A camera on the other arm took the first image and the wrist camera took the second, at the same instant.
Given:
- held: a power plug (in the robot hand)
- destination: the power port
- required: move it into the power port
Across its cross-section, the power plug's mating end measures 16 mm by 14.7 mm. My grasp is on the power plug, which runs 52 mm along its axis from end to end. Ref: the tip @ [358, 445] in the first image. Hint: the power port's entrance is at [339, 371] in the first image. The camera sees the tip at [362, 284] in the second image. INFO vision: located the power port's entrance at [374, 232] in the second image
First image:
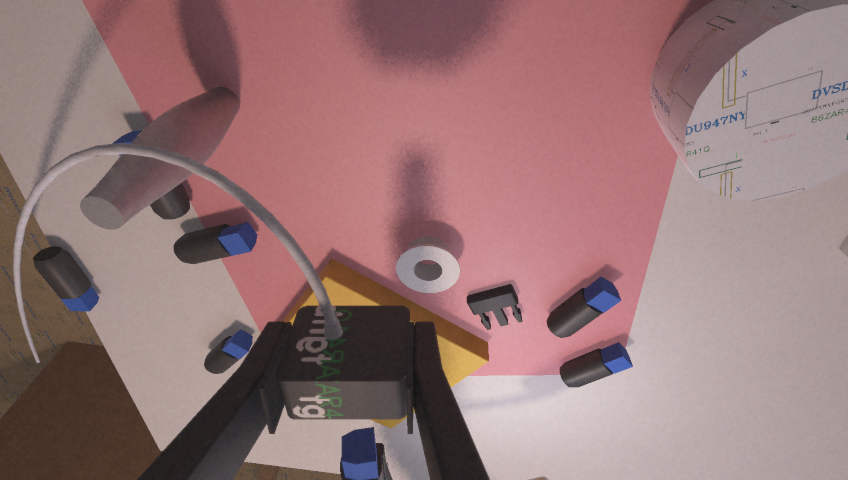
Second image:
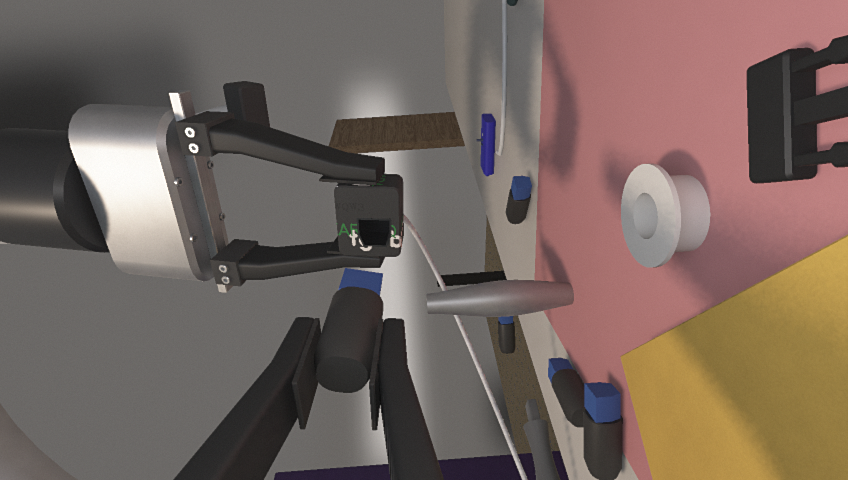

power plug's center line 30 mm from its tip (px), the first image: [363, 478]
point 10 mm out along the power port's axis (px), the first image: [342, 389]
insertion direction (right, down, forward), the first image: [0.00, -0.83, -0.56]
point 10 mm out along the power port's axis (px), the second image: [371, 241]
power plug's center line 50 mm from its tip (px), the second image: [342, 371]
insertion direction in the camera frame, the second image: [0.04, -0.47, 0.88]
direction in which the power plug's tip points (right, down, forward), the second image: [0.00, -0.47, 0.88]
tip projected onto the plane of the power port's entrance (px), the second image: [379, 229]
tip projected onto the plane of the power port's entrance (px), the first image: [346, 366]
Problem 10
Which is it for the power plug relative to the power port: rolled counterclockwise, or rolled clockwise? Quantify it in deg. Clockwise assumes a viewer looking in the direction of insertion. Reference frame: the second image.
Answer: clockwise, 8.9°
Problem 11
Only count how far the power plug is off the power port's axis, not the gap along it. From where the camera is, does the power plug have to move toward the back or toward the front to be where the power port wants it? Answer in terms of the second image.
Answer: back
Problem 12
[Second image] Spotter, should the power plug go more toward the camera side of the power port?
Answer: No
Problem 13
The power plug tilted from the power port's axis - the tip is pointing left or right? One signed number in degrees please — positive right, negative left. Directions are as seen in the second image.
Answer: -2.1
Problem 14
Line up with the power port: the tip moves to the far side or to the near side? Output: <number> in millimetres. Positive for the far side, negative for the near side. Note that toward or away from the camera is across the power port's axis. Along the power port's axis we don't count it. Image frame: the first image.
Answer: -1.9
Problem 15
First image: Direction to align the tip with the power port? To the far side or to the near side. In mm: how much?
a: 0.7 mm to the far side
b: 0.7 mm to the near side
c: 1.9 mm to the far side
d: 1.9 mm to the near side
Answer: d
